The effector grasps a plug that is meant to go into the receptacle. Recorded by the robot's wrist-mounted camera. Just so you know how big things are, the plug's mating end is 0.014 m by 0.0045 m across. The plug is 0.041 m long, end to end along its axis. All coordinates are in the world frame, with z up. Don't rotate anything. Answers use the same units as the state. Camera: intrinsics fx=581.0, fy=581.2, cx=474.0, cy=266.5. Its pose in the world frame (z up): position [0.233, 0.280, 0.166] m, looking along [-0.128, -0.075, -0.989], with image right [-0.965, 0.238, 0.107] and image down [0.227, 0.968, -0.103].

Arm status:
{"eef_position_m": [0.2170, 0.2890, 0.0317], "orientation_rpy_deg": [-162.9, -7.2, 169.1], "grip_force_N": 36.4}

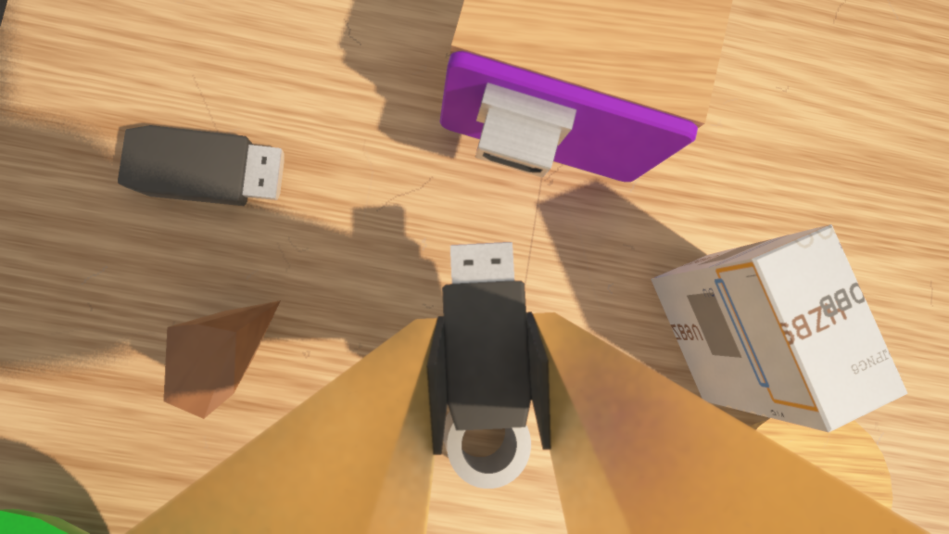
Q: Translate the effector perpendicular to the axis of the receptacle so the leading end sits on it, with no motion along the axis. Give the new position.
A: [0.2151, 0.2901, 0.0291]
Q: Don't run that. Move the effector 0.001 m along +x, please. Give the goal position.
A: [0.2180, 0.2890, 0.0317]
